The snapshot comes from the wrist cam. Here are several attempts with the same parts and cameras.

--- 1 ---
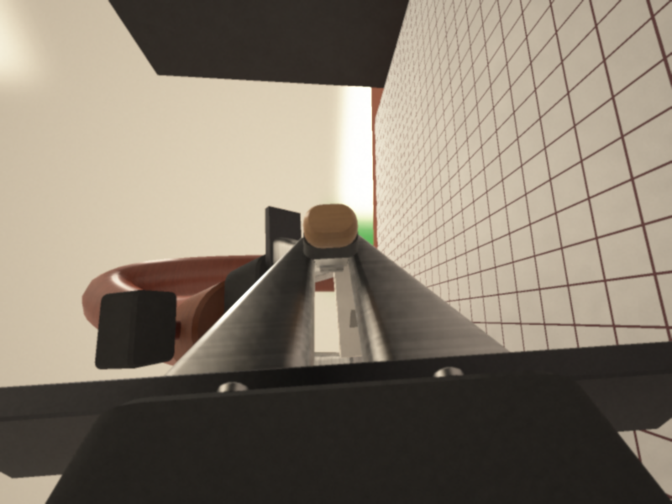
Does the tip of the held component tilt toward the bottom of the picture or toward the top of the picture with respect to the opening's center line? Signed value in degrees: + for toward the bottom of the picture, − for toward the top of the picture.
0.0
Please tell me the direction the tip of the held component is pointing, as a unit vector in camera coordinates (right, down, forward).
[-0.01, 0.26, 0.97]

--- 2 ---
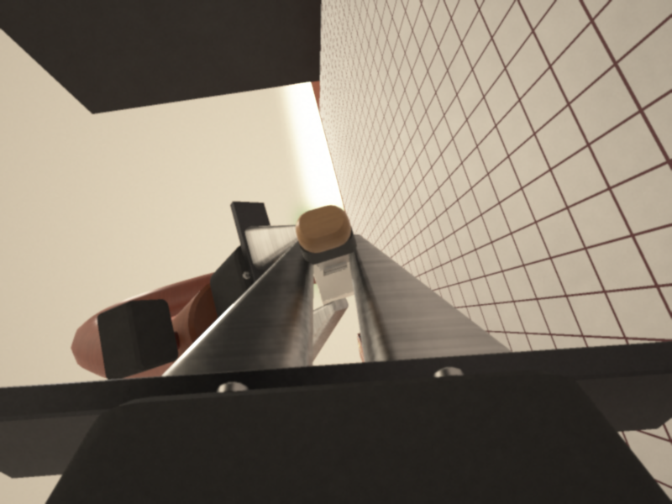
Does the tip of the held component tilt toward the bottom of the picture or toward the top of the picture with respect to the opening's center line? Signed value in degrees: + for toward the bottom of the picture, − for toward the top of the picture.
-1.3
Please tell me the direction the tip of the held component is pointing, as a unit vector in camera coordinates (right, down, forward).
[0.06, 0.24, 0.97]

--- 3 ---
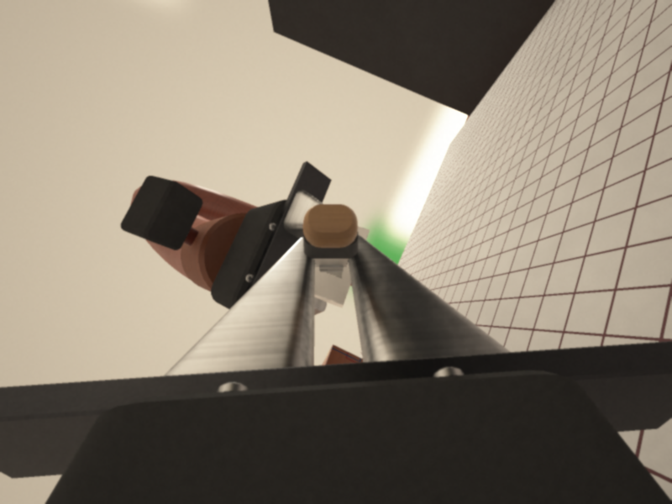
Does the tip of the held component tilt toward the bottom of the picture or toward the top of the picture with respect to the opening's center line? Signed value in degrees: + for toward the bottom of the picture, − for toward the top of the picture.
0.0
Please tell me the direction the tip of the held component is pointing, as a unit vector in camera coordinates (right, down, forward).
[-0.01, 0.26, 0.97]

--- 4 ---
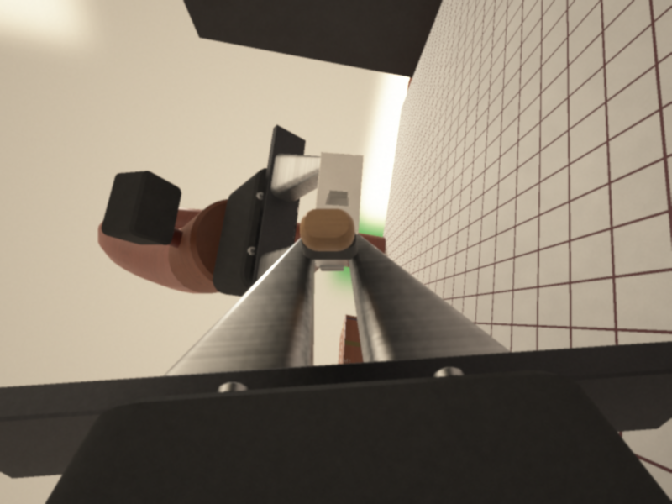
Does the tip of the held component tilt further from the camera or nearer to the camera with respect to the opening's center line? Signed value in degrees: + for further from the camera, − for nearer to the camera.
1.7
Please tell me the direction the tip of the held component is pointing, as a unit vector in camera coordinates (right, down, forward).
[0.02, 0.23, 0.97]

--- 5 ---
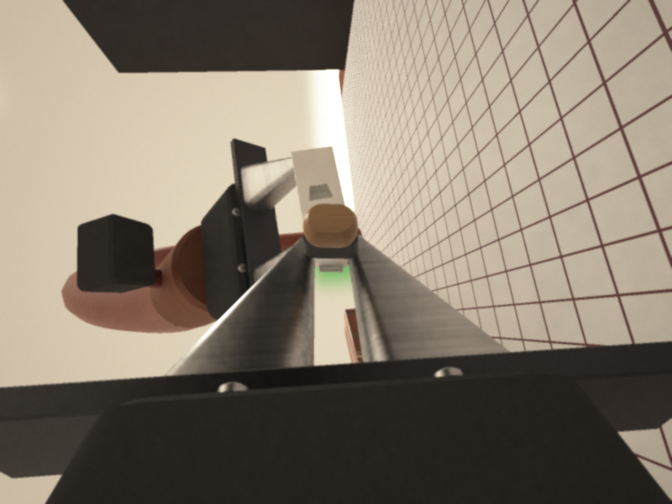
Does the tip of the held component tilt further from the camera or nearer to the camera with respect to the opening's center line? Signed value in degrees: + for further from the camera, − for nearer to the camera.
0.5
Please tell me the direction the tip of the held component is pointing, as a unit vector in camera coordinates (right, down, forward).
[-0.01, 0.26, 0.97]

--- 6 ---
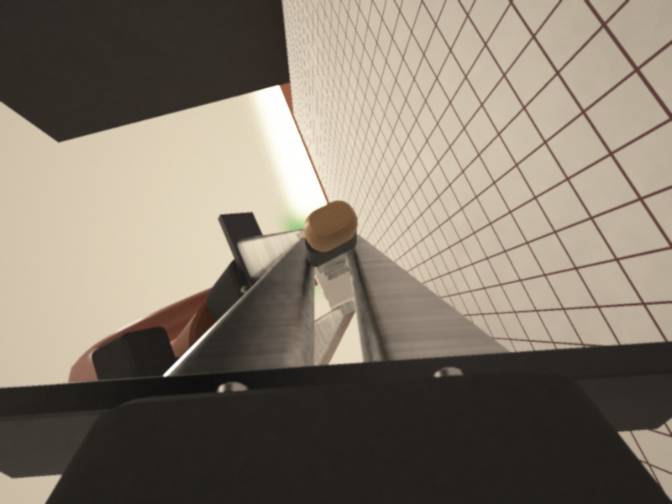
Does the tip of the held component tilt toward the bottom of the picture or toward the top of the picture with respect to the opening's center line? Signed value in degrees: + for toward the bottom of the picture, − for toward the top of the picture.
0.0
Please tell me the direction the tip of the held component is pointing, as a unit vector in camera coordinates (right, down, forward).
[-0.01, 0.26, 0.97]

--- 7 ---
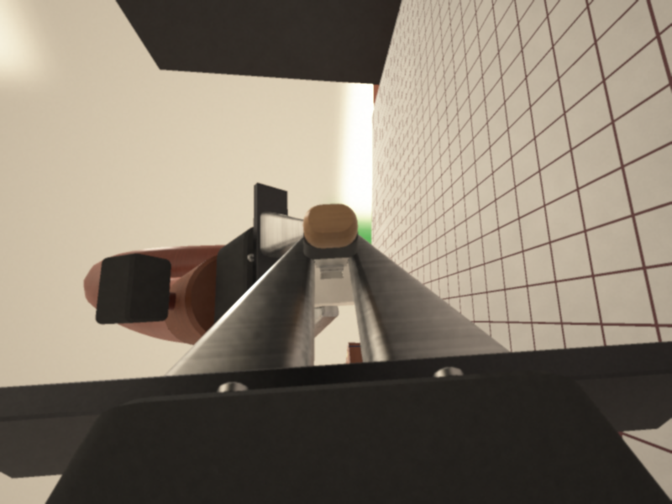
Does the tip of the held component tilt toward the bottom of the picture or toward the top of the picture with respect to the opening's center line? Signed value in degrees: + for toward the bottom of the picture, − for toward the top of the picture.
0.0
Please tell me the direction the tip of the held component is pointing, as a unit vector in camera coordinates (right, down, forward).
[-0.01, 0.26, 0.97]

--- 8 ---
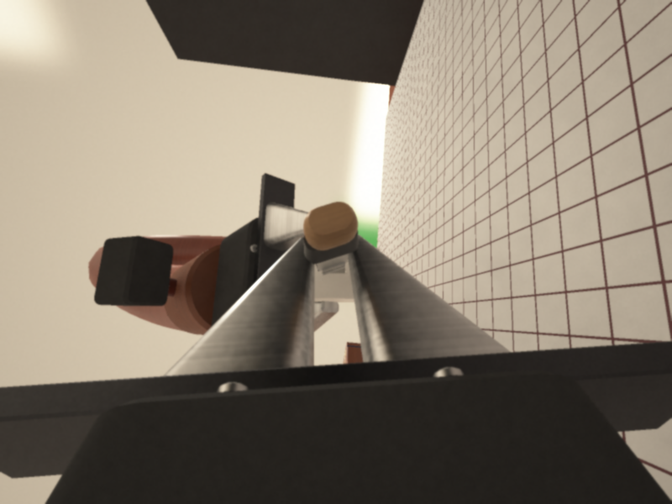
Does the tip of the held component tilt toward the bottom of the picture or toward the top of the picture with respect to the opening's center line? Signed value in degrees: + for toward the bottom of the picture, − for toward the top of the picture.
0.0
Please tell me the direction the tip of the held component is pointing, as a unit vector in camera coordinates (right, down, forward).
[-0.01, 0.26, 0.97]
